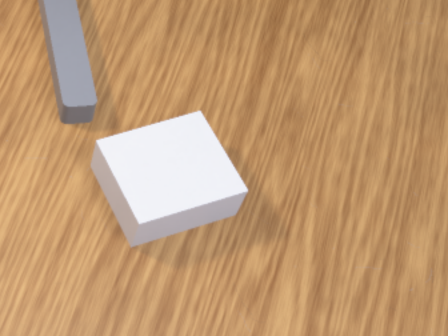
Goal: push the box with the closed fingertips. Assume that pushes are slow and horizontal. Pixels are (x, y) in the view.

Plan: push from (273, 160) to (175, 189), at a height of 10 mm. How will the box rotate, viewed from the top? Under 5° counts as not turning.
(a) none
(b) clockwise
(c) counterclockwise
b
